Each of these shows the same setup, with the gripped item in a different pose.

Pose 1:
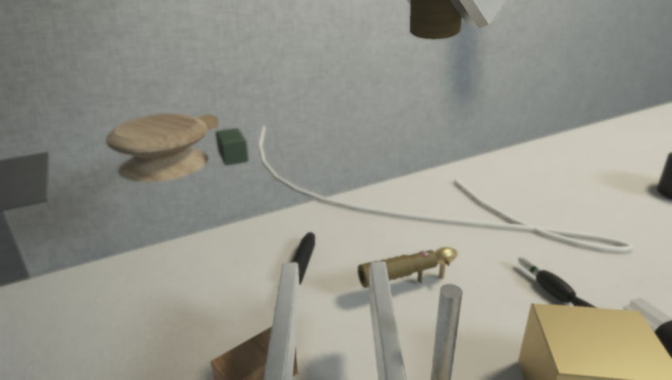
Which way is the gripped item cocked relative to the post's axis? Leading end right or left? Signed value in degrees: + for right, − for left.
0
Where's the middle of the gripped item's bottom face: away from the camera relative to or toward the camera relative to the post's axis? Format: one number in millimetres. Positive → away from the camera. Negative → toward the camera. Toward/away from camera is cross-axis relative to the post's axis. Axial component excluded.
4.4
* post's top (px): x=451, y=290

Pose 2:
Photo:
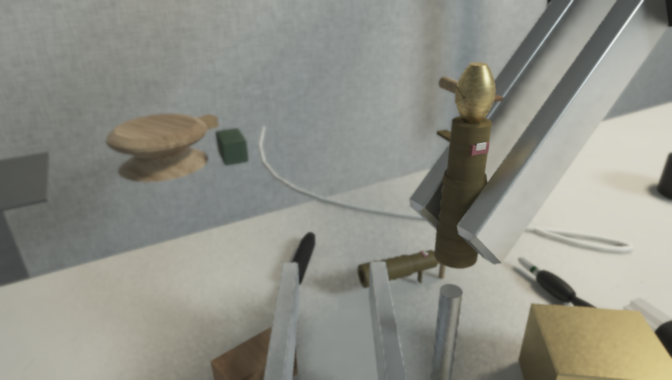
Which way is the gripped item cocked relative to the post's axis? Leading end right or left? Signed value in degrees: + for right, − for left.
0
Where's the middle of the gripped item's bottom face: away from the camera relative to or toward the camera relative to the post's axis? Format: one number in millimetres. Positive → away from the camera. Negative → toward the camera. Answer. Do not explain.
0.0
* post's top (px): x=451, y=290

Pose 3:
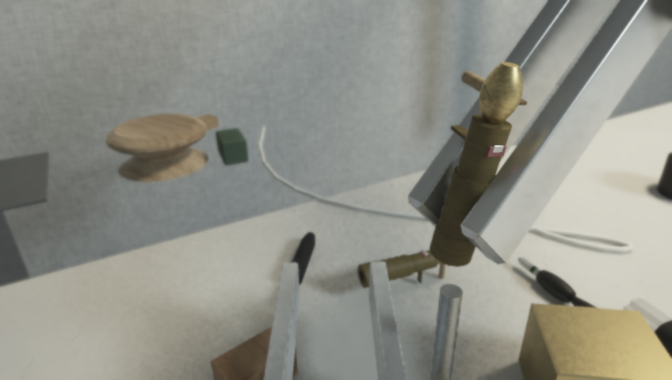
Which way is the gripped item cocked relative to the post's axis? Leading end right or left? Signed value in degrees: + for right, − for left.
-9
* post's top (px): x=451, y=290

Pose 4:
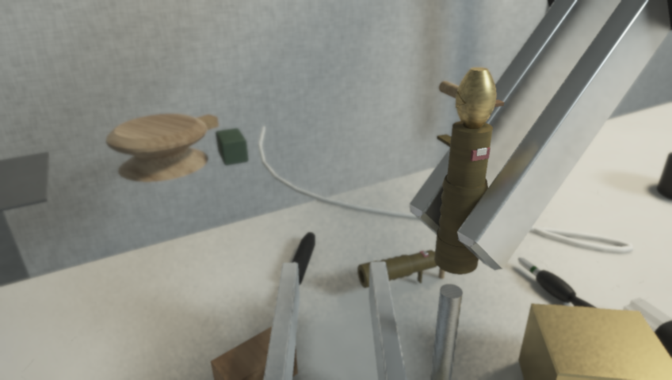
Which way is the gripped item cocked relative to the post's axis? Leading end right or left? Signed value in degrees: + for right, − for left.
0
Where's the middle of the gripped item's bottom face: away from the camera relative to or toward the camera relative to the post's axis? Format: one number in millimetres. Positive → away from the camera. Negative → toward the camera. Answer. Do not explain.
-1.5
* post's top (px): x=451, y=290

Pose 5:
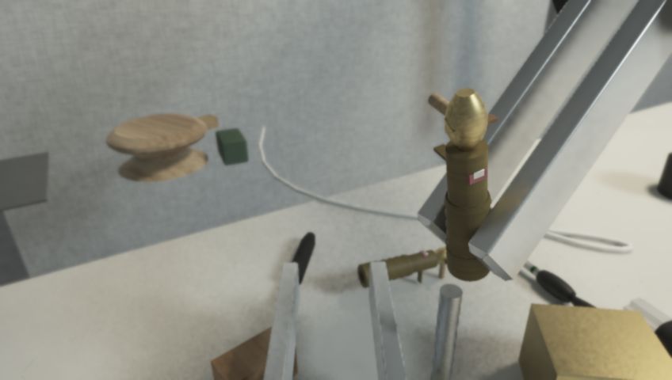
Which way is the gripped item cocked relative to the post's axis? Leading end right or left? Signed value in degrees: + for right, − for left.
6
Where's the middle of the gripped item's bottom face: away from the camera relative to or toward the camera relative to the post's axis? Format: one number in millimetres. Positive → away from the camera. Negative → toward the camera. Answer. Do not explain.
-0.9
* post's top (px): x=451, y=290

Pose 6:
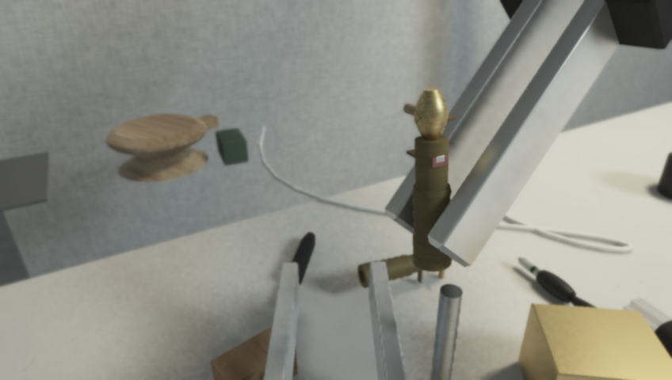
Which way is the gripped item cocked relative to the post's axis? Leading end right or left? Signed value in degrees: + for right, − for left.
5
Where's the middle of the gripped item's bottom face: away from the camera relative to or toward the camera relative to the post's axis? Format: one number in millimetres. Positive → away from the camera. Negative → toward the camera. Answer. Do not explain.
8.4
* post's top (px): x=451, y=290

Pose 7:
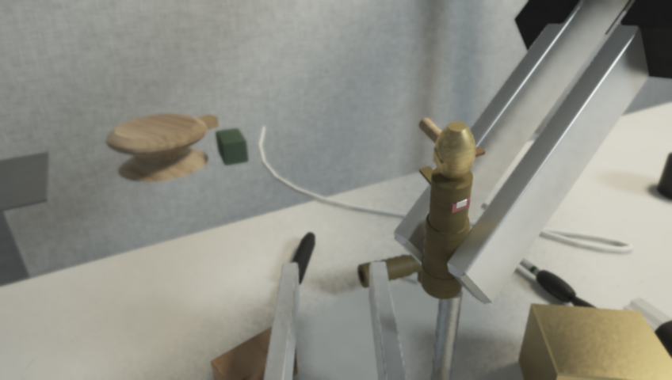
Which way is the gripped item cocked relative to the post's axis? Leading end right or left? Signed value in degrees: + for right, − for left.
0
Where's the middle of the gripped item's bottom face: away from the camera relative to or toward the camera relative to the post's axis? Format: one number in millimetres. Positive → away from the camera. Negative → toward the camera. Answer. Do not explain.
-1.8
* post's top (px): x=451, y=290

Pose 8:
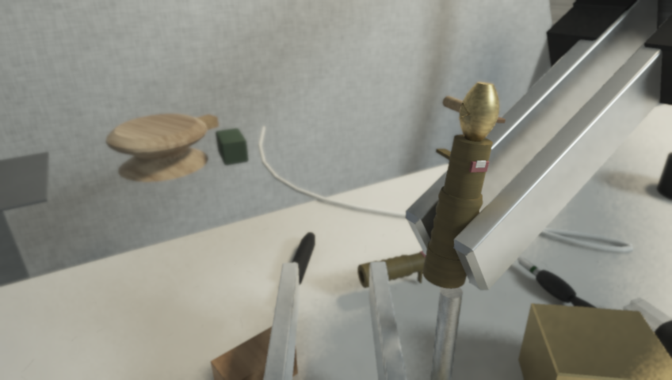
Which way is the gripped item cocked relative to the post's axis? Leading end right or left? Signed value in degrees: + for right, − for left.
-5
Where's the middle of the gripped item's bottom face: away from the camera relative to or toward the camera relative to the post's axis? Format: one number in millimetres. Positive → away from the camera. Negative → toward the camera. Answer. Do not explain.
-4.5
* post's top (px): x=451, y=290
